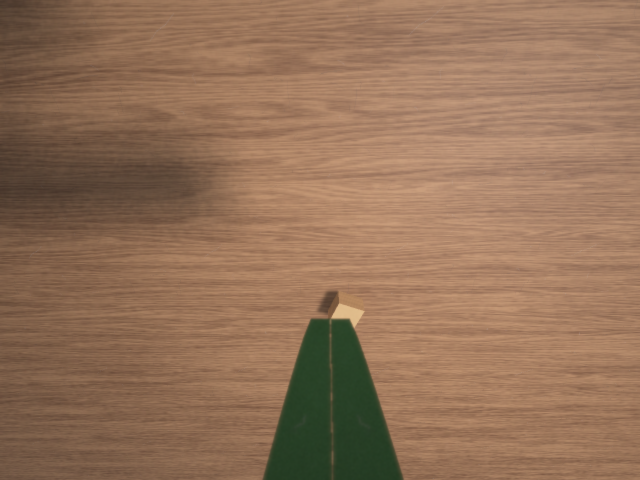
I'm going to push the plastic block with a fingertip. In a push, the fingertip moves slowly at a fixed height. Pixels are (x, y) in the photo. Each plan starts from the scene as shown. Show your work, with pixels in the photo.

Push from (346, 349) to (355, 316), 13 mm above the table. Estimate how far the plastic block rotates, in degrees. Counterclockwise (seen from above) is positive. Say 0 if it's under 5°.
Center of mass: (345, 310)
Looking along the push, its line passes 9 mm right of the center of mass.
Pushing on the right turns it counterclockwise.
Answer: 39

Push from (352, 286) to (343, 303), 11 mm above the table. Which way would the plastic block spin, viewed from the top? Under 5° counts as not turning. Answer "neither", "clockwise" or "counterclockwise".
Center of mass: (345, 310)
Looking along the push, its line passes 7 mm right of the center of mass.
Pushing on the right turns it counterclockwise.
Answer: counterclockwise

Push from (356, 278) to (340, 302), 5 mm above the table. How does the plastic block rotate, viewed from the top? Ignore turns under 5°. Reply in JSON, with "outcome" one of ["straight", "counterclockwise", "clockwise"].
Center of mass: (345, 310)
Looking along the push, its line passes 8 mm right of the center of mass.
Pushing on the right turns it counterclockwise.
Answer: {"outcome": "counterclockwise"}

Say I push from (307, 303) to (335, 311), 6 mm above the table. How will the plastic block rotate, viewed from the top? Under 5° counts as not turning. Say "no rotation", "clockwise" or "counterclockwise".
Center of mass: (345, 310)
Looking along the push, its line passes 7 mm right of the center of mass.
Pushing on the right turns it counterclockwise.
Answer: counterclockwise

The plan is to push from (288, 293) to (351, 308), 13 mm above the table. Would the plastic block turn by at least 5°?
Center of mass: (345, 310)
Looking along the push, its line passes 8 mm left of the center of mass.
Pushing on the left turns it clockwise.
Answer: Yes

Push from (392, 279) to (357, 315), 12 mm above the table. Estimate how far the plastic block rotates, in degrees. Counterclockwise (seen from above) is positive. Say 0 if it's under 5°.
Center of mass: (345, 310)
Looking along the push, its line passes 11 mm left of the center of mass.
Pushing on the left turns it clockwise.
Answer: -50

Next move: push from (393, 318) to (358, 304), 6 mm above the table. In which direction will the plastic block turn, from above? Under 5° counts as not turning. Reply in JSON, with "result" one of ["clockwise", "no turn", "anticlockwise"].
Center of mass: (345, 310)
Looking along the push, its line passes 10 mm right of the center of mass.
Pushing on the right turns it counterclockwise.
Answer: {"result": "anticlockwise"}
